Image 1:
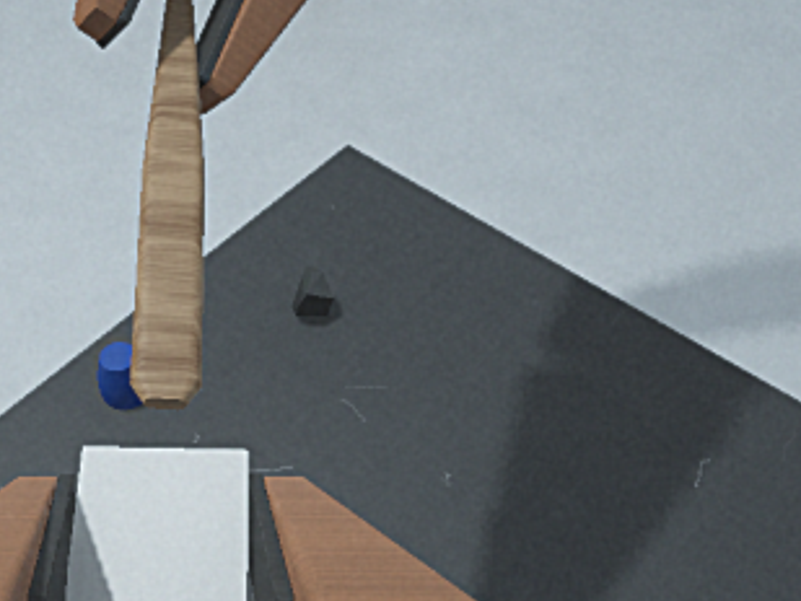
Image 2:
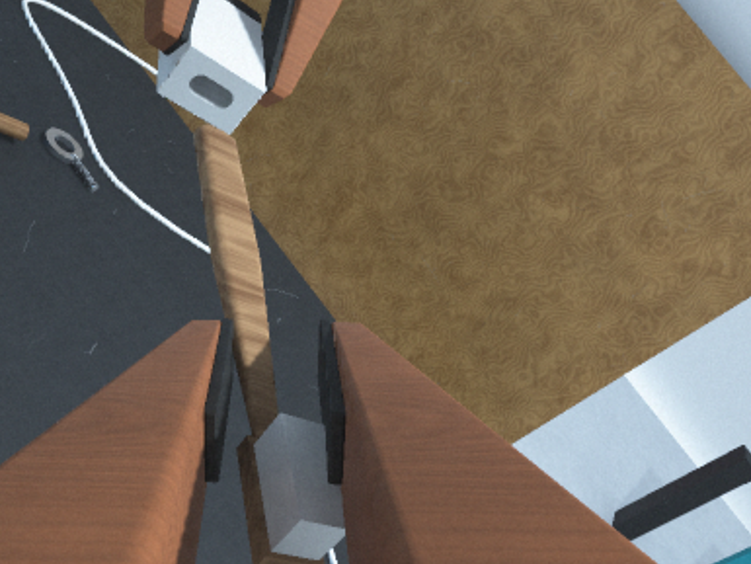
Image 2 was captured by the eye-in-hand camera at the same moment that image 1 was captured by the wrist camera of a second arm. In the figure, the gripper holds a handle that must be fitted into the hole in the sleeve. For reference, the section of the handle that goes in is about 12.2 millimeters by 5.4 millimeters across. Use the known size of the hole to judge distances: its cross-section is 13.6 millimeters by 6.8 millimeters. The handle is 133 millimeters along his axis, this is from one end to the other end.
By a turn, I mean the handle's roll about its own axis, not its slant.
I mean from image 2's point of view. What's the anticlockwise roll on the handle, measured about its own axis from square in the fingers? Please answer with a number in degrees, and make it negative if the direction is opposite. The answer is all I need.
-30
